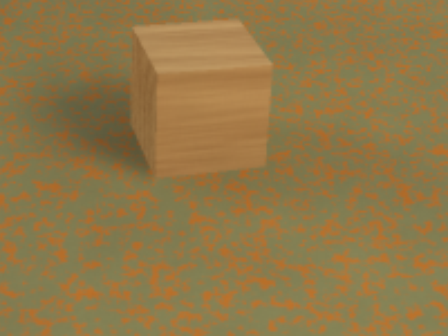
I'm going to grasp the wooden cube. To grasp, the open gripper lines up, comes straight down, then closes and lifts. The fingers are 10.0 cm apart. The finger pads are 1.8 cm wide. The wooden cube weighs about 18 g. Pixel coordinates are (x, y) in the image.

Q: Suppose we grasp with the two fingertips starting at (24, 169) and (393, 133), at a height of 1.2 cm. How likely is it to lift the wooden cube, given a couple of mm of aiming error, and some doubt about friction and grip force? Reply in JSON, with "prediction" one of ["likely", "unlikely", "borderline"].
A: {"prediction": "borderline"}
